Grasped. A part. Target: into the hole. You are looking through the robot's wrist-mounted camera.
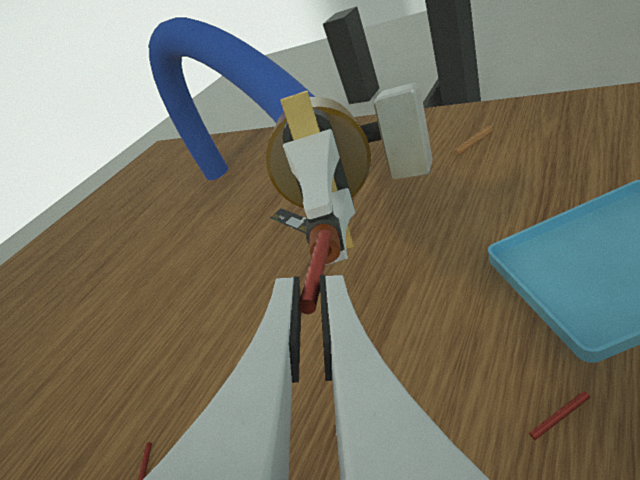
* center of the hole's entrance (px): (325, 251)
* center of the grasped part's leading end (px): (324, 235)
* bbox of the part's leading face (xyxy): [318, 229, 331, 241]
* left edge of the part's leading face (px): (318, 235)
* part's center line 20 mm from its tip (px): (318, 261)
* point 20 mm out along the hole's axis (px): (327, 279)
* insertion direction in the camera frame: [-0.03, -0.45, 0.89]
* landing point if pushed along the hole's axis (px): (324, 234)
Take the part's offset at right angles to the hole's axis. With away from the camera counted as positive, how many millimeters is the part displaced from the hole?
-7 mm
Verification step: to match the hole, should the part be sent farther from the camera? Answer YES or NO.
YES
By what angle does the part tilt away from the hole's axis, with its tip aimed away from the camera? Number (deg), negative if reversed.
1
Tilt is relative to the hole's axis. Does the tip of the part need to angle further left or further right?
Further left
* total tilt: 9°
